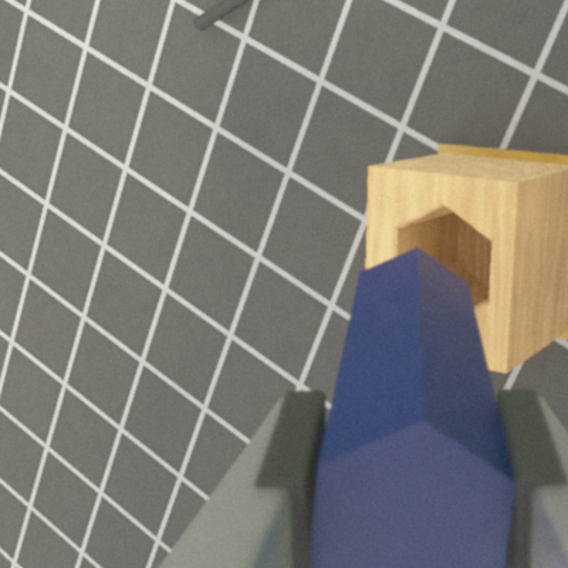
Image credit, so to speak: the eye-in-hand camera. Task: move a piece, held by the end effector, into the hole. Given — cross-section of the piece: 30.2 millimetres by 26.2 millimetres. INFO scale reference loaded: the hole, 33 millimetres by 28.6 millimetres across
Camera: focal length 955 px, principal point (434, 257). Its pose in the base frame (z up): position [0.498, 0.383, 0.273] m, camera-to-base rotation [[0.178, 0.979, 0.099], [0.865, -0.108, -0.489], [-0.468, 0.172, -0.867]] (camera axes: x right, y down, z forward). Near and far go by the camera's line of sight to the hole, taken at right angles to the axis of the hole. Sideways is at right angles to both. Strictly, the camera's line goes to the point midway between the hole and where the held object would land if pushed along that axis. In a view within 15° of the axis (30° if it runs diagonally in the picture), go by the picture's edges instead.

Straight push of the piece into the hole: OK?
No. Tilt the piece's tail end 14° up in the image and 26° away from the camera, pivoting on its leading end. Roll it 4° counterclockwise, as seen from its tail end. Shift the piece 0.0070 m up in the image and 0.0045 m away from the camera. Then guide it straight in.

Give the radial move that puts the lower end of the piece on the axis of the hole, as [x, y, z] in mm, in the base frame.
[-5.6, -6.1, 0.0]

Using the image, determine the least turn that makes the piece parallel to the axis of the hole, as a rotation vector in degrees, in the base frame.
[28, -8, 0]

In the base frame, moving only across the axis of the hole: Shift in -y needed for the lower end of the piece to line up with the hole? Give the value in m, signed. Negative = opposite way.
+0.0061

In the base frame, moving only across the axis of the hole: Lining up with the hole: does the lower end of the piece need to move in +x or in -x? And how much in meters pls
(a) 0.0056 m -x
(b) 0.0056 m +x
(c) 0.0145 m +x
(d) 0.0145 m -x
a

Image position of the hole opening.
(441, 265)

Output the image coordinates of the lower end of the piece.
(410, 307)

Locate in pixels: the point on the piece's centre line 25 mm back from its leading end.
(410, 339)

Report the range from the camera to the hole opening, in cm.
25.8 cm

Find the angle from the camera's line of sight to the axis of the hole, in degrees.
30

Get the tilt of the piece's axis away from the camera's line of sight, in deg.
16

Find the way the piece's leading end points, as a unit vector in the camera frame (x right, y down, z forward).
[-0.02, -0.22, 0.97]

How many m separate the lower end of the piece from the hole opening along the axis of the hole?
0.0294 m

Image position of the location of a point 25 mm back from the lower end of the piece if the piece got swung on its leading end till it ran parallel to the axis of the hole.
(354, 332)

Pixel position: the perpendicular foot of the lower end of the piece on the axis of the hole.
(385, 287)

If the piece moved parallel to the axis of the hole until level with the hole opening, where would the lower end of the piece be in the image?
(464, 283)
